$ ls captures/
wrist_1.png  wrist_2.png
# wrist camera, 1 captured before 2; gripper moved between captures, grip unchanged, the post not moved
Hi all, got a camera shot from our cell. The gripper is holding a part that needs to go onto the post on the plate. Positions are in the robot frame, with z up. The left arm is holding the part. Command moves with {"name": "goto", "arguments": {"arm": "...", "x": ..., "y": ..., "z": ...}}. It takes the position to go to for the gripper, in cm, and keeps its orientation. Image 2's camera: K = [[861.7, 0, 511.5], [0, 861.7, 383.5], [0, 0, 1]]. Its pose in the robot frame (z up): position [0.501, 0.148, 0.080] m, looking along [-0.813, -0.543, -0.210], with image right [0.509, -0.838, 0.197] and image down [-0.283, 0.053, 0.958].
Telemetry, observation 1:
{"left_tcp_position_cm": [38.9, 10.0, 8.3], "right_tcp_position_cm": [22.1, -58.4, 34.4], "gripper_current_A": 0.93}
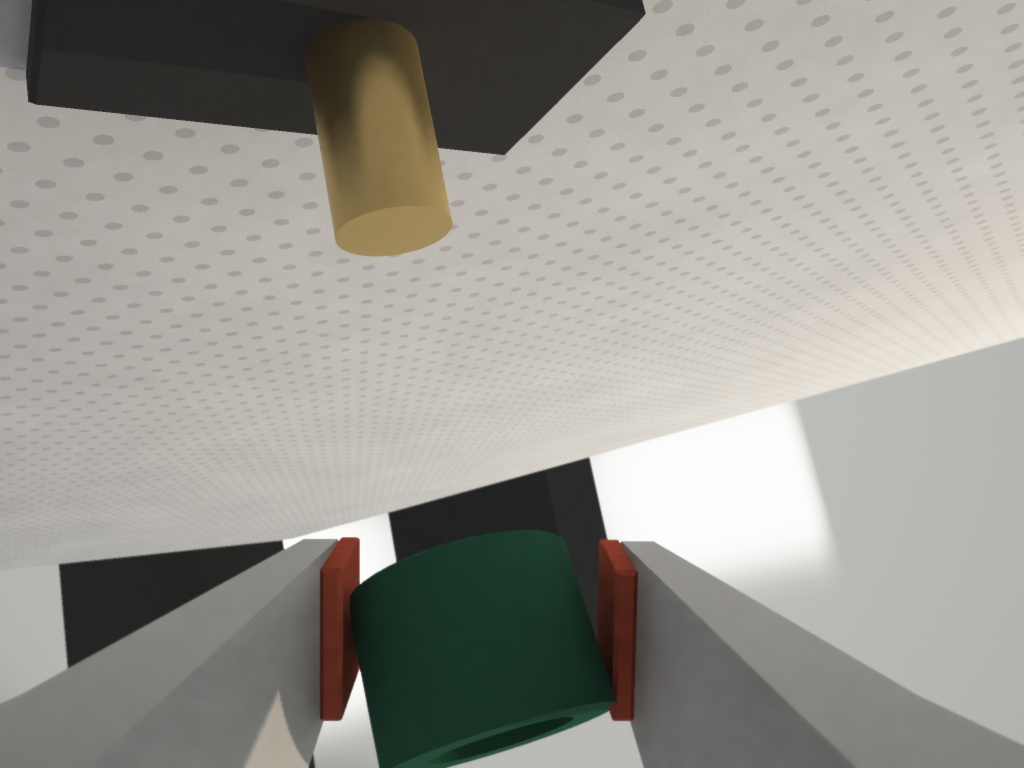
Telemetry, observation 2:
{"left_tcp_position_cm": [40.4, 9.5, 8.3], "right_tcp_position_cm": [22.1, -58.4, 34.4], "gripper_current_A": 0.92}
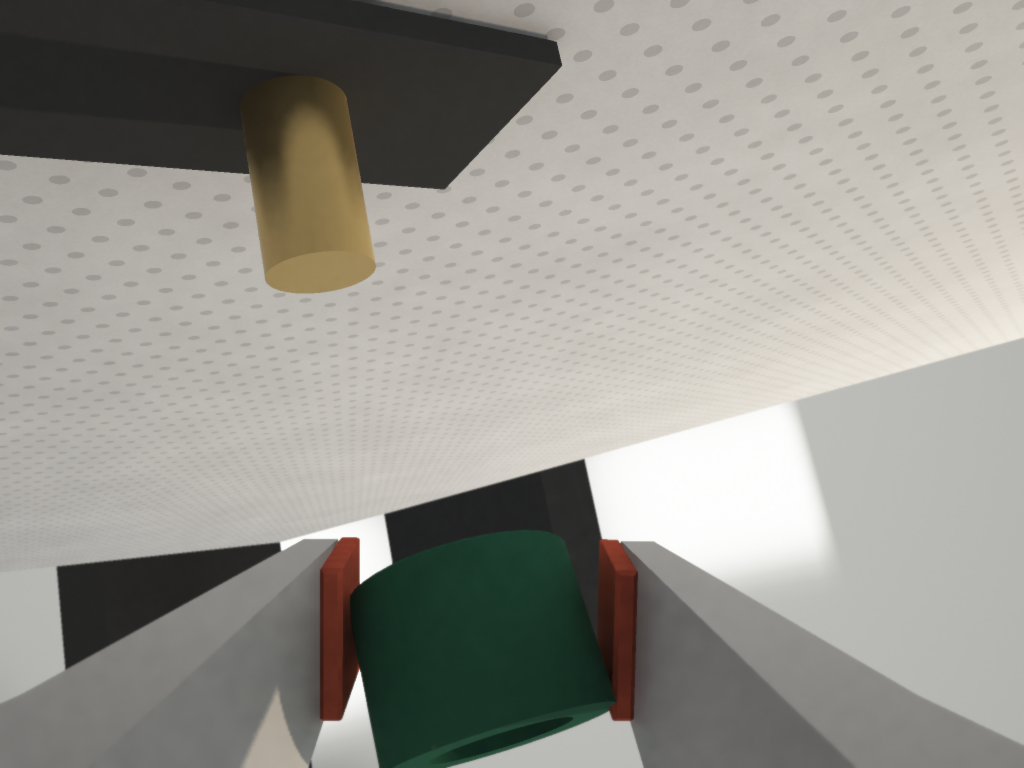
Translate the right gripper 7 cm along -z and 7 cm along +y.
{"name": "goto", "arguments": {"arm": "right", "x": 22.1, "y": -51.4, "z": 27.4}}
